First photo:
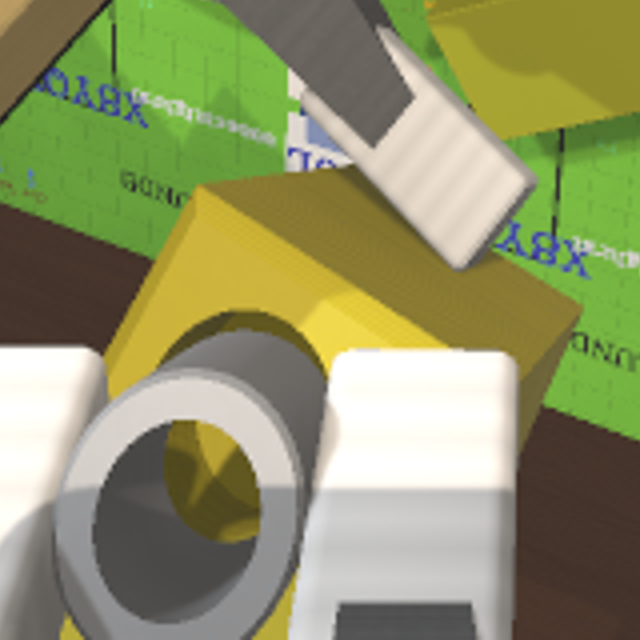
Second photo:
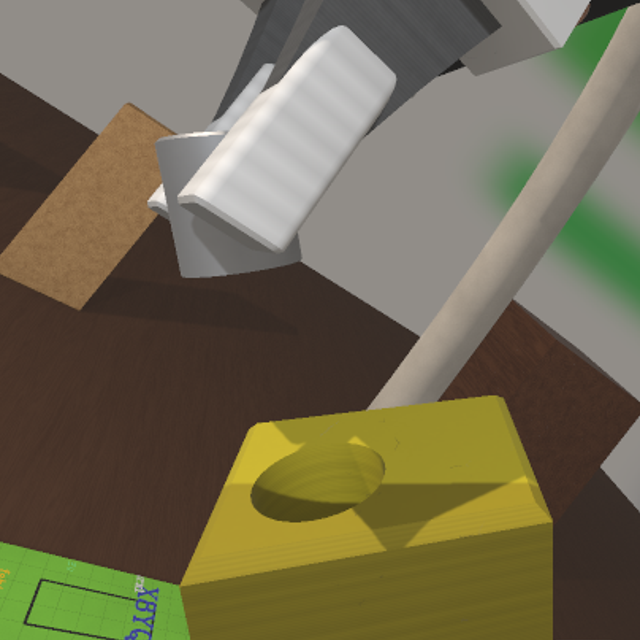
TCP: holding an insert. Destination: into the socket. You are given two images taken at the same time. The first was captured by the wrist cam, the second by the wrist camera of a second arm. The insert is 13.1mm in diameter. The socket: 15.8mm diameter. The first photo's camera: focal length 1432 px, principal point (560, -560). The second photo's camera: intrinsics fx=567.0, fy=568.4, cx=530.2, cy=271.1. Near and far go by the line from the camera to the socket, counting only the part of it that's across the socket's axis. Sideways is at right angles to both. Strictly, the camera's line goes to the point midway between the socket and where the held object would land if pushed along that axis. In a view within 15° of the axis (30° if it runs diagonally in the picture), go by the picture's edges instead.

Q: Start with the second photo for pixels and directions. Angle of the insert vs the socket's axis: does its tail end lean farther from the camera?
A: yes
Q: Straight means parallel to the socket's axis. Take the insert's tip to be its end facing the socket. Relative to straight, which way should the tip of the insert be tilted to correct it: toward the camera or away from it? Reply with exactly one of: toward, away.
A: away
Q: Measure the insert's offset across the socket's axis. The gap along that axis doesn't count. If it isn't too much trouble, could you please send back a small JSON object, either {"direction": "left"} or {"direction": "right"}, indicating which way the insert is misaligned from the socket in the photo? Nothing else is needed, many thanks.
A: {"direction": "left"}
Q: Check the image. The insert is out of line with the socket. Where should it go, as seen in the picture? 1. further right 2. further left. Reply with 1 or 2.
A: 1
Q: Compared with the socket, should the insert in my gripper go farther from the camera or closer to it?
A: It should go closer to the camera.
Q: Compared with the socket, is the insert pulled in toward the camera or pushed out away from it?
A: Pushed out
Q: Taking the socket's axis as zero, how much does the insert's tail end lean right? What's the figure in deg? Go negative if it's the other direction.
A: -2
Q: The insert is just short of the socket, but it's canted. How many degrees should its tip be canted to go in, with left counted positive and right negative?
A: +2°
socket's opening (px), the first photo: (235, 428)
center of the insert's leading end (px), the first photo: (234, 455)
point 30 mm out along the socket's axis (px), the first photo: (69, 530)
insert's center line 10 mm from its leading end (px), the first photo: (199, 494)
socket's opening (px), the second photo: (320, 478)
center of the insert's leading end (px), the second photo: (244, 266)
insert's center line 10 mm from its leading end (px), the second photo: (228, 182)
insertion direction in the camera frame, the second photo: [0.01, 0.96, 0.27]
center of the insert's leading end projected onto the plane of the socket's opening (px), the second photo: (272, 458)
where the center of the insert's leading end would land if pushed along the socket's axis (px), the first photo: (344, 382)
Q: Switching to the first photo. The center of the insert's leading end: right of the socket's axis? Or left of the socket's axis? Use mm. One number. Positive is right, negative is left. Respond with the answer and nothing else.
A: 8
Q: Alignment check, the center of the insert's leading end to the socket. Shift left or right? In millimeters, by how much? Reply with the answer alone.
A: 8 mm left
